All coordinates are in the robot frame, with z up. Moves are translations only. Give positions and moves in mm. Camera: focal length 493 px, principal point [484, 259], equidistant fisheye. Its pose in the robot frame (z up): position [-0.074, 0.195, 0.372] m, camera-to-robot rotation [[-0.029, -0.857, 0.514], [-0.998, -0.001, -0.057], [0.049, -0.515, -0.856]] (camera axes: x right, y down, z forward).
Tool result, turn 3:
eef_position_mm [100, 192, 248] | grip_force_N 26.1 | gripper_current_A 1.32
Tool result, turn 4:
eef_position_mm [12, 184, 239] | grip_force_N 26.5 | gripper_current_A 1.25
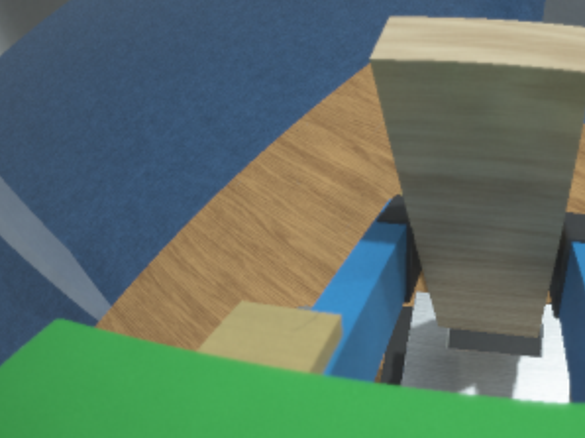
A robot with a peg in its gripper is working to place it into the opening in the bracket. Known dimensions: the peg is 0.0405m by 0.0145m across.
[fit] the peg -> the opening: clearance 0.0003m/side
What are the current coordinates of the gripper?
[12, 184, 239]
